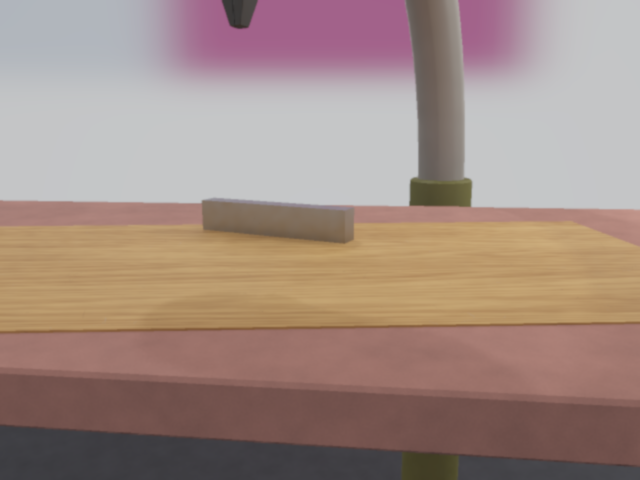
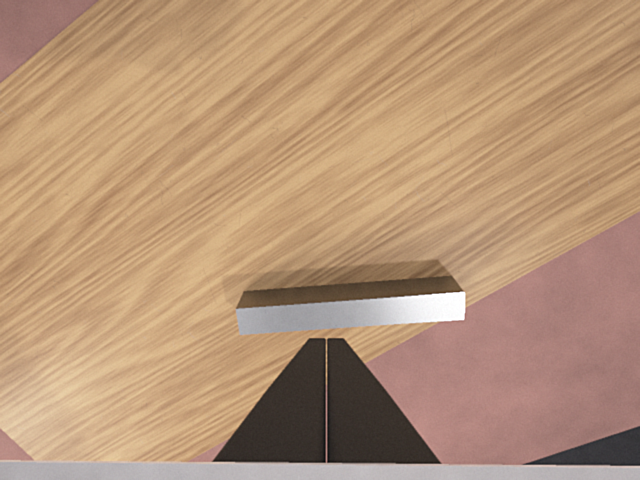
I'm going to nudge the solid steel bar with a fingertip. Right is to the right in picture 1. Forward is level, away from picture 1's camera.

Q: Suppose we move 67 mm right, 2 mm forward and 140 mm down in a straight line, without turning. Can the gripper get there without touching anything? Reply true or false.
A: true
